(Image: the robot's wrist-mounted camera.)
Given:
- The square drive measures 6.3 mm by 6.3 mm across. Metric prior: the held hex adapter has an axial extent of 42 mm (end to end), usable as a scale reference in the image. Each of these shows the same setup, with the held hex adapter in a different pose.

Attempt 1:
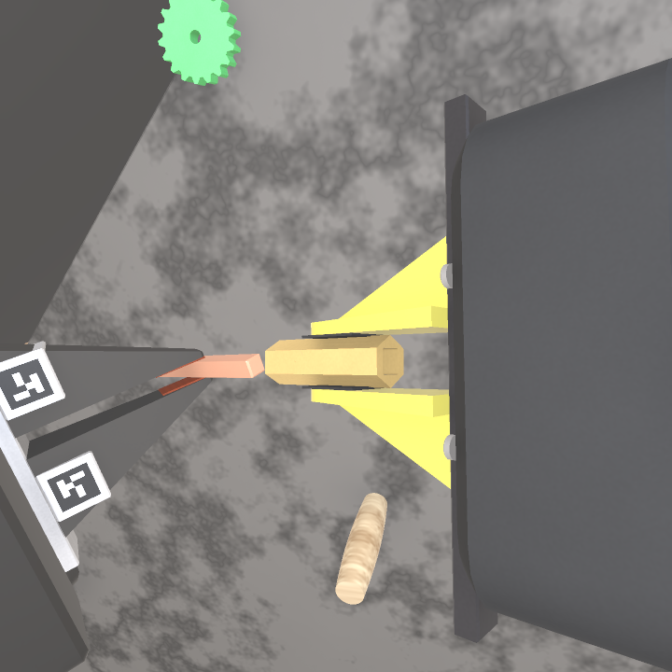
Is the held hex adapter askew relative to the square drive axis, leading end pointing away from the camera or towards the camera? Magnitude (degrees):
0 deg
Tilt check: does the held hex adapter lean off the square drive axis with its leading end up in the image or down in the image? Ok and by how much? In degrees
0 deg
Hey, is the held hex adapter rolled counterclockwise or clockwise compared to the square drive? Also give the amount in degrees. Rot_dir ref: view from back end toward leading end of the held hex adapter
24 deg clockwise
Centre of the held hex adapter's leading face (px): (278, 362)
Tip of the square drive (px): (256, 365)
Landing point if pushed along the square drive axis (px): (248, 362)
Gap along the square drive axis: 14.5 mm

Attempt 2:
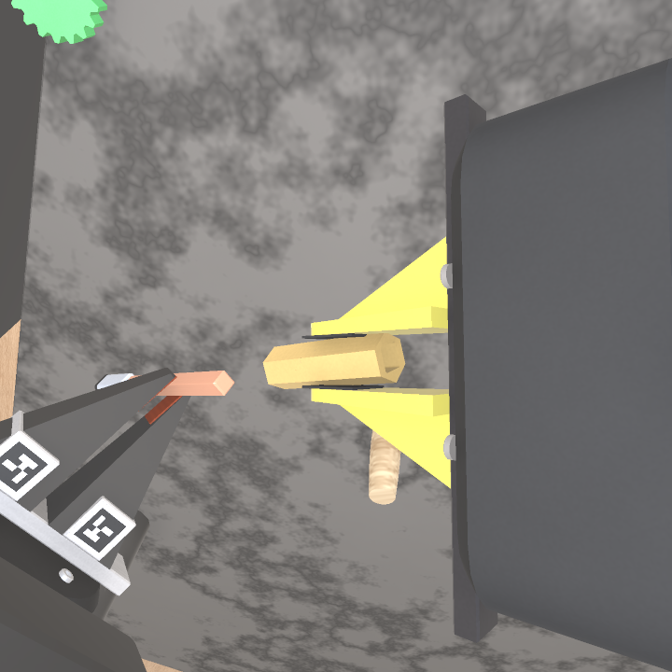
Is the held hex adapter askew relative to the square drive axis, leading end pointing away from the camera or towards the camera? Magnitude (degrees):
2 deg towards
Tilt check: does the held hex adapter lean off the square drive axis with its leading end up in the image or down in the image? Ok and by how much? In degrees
2 deg down
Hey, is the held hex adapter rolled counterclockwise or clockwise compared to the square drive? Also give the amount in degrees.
30 deg clockwise
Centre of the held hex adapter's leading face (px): (278, 368)
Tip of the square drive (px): (225, 382)
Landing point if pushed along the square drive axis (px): (229, 371)
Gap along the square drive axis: 25.9 mm

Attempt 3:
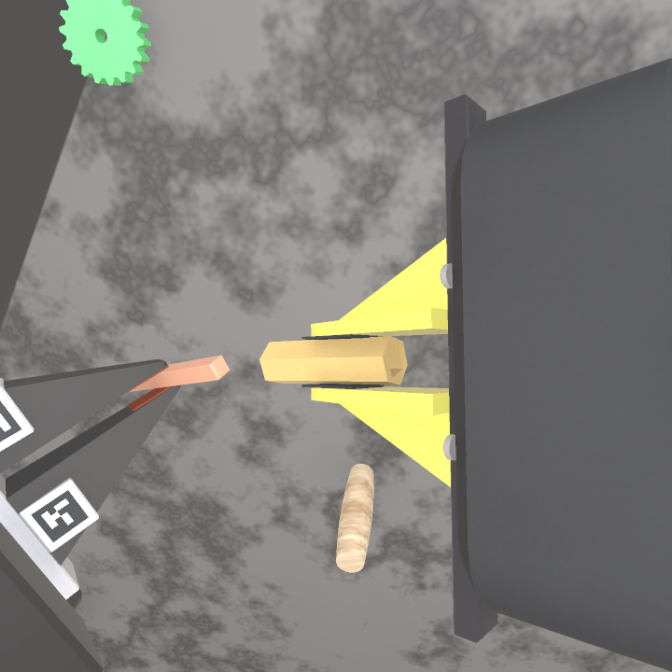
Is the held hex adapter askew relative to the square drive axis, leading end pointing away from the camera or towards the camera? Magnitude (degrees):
2 deg towards
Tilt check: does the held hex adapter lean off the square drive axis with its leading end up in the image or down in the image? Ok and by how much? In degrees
6 deg up
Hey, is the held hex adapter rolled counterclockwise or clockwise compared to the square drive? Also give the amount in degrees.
11 deg clockwise
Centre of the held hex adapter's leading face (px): (274, 362)
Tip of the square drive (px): (221, 367)
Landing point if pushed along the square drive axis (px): (220, 370)
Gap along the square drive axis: 25.3 mm

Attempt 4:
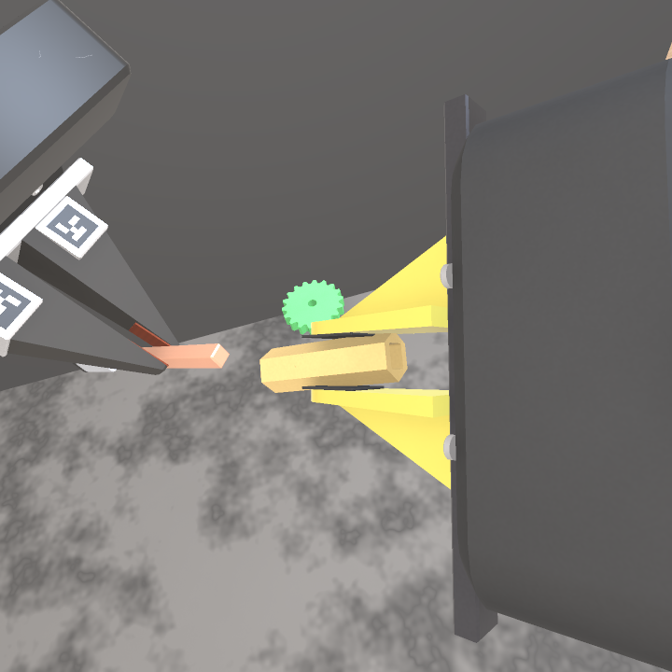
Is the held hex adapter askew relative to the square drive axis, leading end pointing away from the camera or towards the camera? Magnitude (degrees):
3 deg towards
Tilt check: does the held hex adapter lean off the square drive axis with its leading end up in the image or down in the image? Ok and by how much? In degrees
5 deg down
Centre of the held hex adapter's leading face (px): (272, 370)
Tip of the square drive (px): (221, 355)
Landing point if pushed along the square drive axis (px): (210, 370)
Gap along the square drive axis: 29.1 mm

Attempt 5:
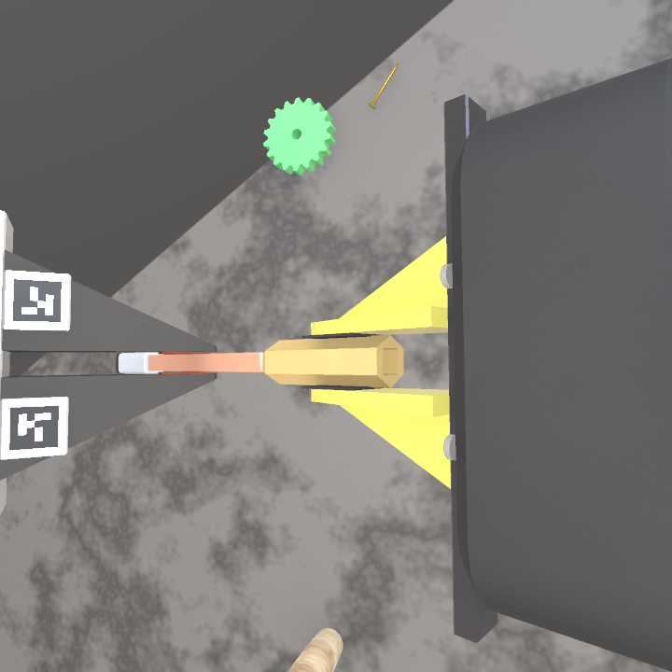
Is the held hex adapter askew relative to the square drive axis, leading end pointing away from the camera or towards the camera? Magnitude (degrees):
0 deg
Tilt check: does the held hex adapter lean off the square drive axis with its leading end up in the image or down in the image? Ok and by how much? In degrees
0 deg
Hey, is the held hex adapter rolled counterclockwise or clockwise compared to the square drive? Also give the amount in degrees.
0 deg
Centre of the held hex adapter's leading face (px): (278, 362)
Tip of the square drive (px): (269, 362)
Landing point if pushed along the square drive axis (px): (269, 362)
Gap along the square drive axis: 4.5 mm

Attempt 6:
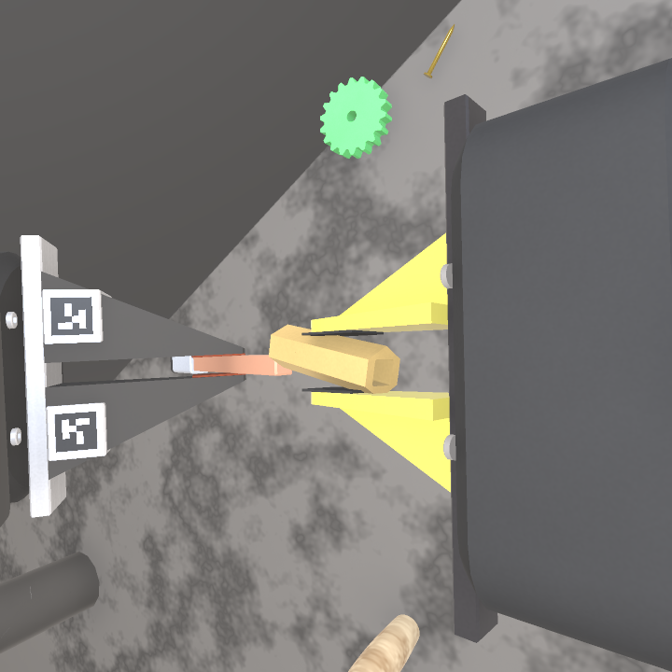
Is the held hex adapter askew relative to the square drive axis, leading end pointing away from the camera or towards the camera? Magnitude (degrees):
6 deg towards
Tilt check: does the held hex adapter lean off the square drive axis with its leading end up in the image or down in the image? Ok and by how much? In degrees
10 deg up
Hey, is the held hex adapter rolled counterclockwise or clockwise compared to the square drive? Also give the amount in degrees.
3 deg clockwise
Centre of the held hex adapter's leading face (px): (284, 345)
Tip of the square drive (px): (284, 365)
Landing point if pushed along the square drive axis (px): (282, 345)
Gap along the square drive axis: 1.3 mm
